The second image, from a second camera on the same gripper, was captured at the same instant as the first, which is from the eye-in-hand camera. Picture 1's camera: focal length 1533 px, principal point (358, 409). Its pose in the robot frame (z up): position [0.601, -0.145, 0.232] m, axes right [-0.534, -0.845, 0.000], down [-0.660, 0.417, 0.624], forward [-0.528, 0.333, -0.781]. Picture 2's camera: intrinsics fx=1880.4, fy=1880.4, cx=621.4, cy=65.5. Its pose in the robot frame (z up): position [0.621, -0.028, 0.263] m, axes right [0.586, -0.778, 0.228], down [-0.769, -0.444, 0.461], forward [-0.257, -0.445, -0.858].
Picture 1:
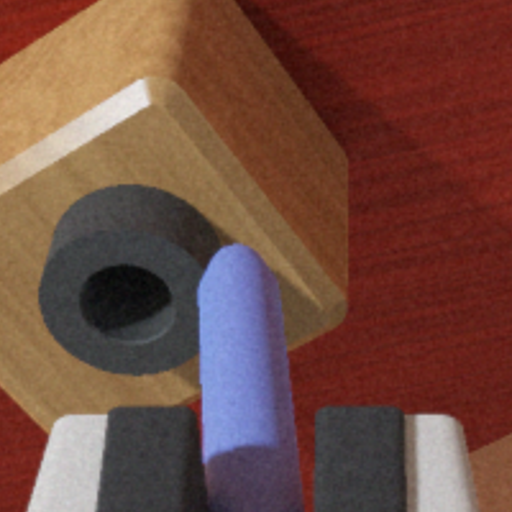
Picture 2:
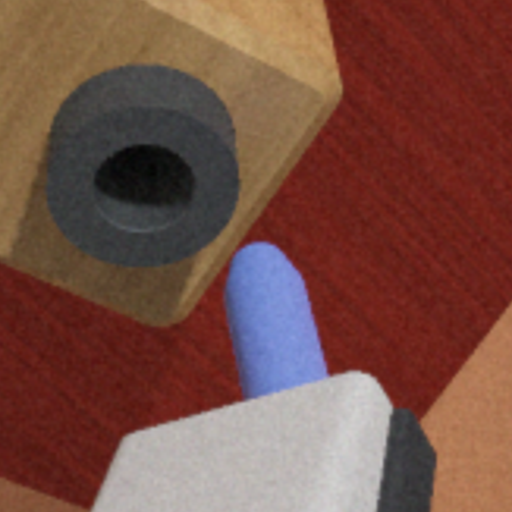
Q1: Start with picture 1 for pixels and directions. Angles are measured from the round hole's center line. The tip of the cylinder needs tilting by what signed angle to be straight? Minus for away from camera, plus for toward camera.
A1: +3°
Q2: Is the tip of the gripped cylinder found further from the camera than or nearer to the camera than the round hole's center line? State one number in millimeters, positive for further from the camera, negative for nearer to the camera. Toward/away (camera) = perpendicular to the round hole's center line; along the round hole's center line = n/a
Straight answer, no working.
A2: -8
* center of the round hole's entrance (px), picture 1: (127, 305)
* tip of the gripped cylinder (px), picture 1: (237, 268)
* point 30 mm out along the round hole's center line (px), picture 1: (86, 505)
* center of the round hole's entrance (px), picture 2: (144, 188)
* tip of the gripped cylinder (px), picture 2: (257, 264)
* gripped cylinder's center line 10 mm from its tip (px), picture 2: (272, 329)
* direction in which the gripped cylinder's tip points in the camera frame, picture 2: [-0.30, -0.52, 0.80]
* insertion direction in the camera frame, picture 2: [-0.23, -0.46, 0.86]
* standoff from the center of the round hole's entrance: 2 mm
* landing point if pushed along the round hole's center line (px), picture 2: (256, 250)
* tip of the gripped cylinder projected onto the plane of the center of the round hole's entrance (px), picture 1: (239, 254)
